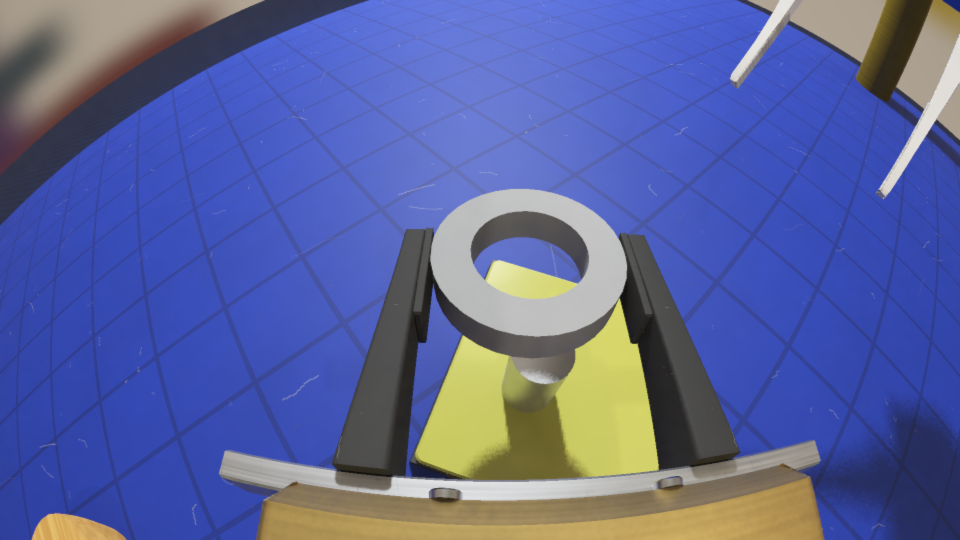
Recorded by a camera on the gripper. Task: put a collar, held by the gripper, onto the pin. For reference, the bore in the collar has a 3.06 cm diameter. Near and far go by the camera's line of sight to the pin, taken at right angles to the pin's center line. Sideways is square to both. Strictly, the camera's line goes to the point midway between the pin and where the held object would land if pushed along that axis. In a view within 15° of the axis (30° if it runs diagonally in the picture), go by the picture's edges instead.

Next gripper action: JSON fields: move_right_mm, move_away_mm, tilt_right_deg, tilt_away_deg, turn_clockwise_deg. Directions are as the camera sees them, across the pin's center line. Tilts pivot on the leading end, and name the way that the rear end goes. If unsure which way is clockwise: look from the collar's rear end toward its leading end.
{"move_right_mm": 11.8, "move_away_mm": -8.6, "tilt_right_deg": 4, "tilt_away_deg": -5, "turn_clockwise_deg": 0}
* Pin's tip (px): (543, 352)
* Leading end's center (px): (526, 276)
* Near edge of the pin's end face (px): (534, 382)
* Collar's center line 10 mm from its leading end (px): (530, 251)
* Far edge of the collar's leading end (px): (548, 218)
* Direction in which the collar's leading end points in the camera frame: [-0.01, 0.65, 0.76]
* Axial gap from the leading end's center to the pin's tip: 24 mm
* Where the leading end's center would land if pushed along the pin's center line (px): (516, 318)
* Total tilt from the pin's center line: 6°
